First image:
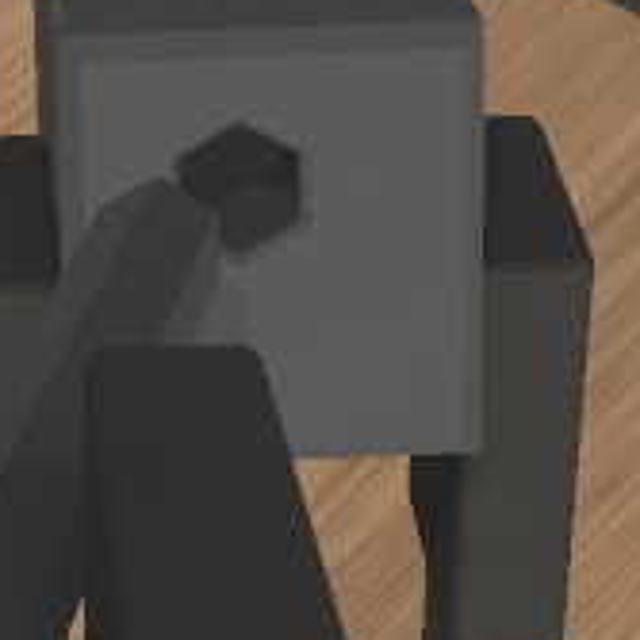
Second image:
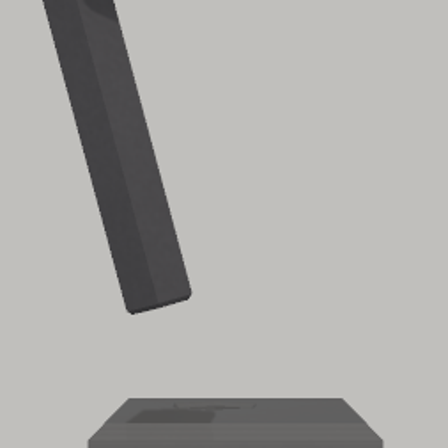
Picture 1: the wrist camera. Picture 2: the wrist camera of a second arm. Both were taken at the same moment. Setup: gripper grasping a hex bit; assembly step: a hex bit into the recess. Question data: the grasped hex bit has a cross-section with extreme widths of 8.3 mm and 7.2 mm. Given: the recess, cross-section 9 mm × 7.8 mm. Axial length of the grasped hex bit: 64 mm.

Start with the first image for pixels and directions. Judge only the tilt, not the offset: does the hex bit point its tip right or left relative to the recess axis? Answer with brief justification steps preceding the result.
Tip at (161, 238)
30 mm back along its center line: (52, 458)
If it were straight, that would be at (209, 443)
The difference has a component of 156.0 px left
At about 20.09 px/mm, that's 156.0 / 20.09 = 7.8 mm
Its tail end leans asin(7.8 / 30) = 15° that way, so its tip points right
Answer: right
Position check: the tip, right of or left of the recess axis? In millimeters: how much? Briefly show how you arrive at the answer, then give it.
Tip at (161, 238), recess at (240, 192)
Gap along the axis ≈ 10.5 mm
Pushed straight in, it lands at (148, 182)
Its miss has a component of 85.4 px left
Scale that way ≈ 15.71 px/mm
Offset = 85.4 / 15.71 = 5.4 mm
Answer: left, 5.4 mm
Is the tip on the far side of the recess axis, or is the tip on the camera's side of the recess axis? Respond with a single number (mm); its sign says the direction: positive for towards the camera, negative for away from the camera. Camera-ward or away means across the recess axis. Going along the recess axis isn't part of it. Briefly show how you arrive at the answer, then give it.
The first image: tip at (161, 238), recess at (240, 192)
The second image: tip at (161, 306), recess at (214, 405)
Let g be the gap along the axis, d the offset away from the first image's camera, and s the offset to the right in the first image
s ≈ -5.4 mm
In the first image it looks 1.2 mm out along the axis: 0.34 g + 0.94 d + 0.04 s = 1.2
In the second image it looks 10.6 mm out along the axis: 1.0 g - 0.09 d + 0.02 s = 10.6
Solving: g = 10.5 mm, d = -2.3 mm
Answer: 2.3
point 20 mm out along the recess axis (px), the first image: (277, 305)
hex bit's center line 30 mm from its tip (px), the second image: (88, 35)
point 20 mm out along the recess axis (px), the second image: (214, 218)
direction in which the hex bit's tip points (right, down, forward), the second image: [0.26, 0.97, 0.03]
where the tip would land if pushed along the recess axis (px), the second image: (161, 404)
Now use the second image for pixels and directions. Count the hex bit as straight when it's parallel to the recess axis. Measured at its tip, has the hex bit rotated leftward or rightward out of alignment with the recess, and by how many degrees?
Rightward, 15°
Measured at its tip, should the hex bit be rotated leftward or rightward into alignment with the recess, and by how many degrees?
Leftward, 15°
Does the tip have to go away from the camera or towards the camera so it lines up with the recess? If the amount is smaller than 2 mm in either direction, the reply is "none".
none
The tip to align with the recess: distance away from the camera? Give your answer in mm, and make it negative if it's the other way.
-1.1
